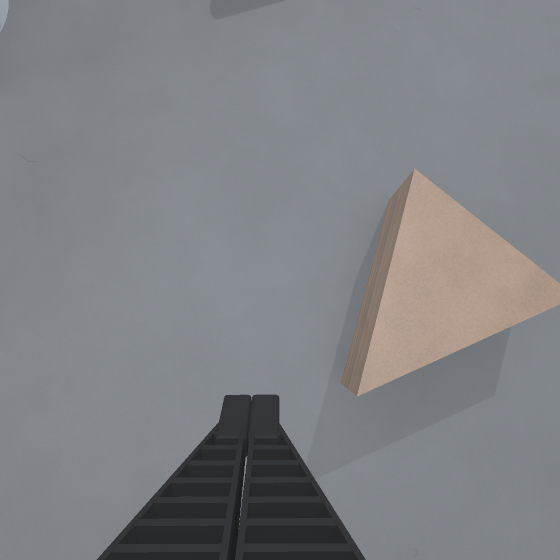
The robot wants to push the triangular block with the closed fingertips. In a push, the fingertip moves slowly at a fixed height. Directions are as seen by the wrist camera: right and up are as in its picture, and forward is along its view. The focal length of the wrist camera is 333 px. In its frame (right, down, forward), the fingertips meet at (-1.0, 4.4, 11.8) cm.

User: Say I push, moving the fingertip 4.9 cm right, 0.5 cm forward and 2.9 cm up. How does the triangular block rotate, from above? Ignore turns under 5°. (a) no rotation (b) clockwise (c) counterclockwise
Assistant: c

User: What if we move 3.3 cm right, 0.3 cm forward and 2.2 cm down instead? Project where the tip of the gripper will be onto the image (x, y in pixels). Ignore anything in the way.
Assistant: (342, 462)

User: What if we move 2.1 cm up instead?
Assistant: (252, 344)

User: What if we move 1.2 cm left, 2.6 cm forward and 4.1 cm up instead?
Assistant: (230, 286)

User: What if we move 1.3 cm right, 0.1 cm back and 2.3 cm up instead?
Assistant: (288, 337)
